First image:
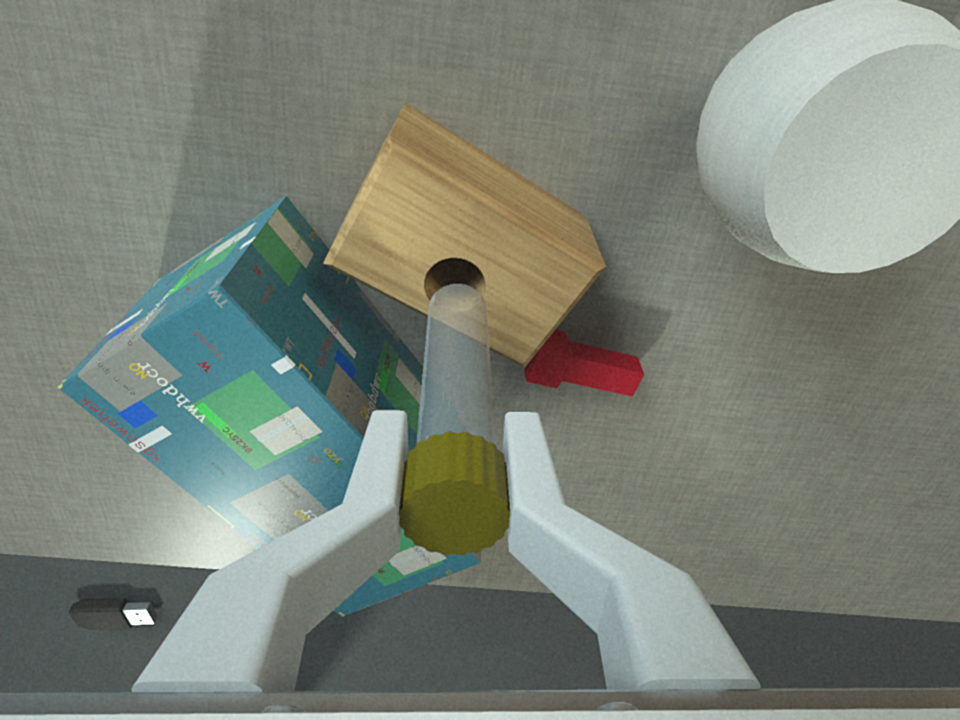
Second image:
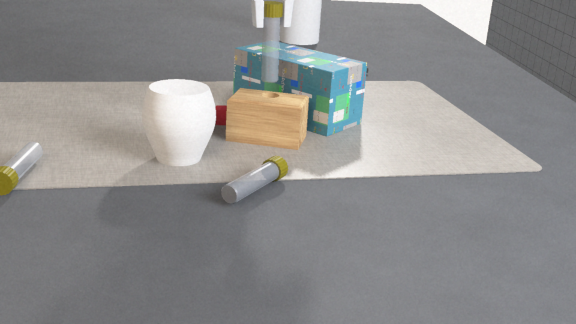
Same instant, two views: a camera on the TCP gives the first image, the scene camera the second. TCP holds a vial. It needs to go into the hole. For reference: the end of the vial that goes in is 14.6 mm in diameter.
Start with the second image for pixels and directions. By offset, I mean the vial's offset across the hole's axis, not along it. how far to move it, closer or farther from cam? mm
farther, 1.1 mm

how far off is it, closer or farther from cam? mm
closer, 1.1 mm

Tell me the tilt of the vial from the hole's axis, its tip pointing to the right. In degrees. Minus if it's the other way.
1

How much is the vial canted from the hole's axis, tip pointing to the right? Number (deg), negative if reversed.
1

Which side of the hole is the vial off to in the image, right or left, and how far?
Left, 0.9 mm

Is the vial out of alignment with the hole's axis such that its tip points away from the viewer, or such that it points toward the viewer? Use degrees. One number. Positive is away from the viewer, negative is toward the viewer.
0

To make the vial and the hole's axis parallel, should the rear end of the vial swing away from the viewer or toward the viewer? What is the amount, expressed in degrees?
0°
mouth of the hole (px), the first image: [454, 285]
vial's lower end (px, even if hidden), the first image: [457, 307]
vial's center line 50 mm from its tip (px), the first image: [456, 443]
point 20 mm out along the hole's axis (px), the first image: [452, 324]
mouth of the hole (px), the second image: [269, 95]
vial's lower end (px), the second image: [269, 80]
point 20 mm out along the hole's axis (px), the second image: [271, 73]
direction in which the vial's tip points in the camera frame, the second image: [-0.04, 0.93, 0.36]
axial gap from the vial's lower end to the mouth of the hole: 13.2 mm
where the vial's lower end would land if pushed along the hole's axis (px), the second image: [268, 95]
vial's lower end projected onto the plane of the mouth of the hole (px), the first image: [459, 283]
